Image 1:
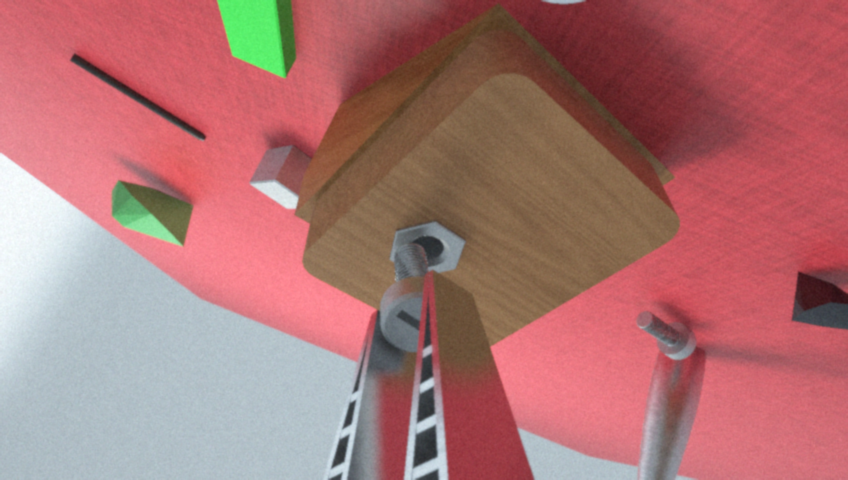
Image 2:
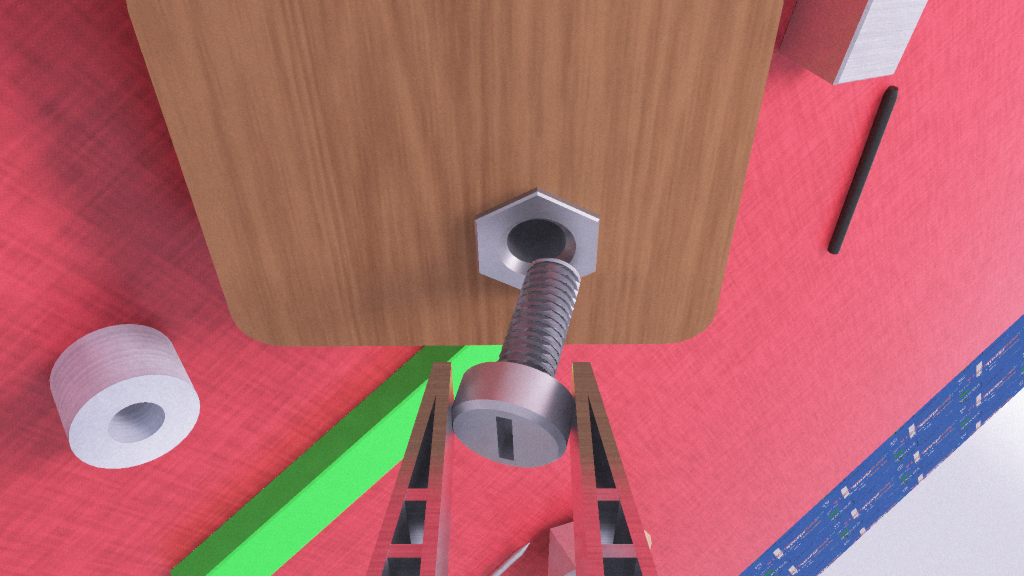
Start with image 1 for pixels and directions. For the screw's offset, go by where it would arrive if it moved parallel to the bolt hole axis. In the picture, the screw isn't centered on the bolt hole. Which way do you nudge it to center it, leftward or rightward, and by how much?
Rightward, 5.3 mm
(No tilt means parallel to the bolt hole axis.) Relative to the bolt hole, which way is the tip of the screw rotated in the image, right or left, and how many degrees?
Left, 5 degrees
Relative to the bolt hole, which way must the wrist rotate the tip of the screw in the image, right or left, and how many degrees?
Right, 5 degrees
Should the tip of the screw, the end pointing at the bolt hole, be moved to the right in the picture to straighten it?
Yes
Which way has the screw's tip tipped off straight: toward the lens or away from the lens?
Away from the lens, by 16°.
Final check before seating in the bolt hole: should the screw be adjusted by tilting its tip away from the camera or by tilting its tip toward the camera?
It should be adjusted by tilting its tip 16° toward the camera.
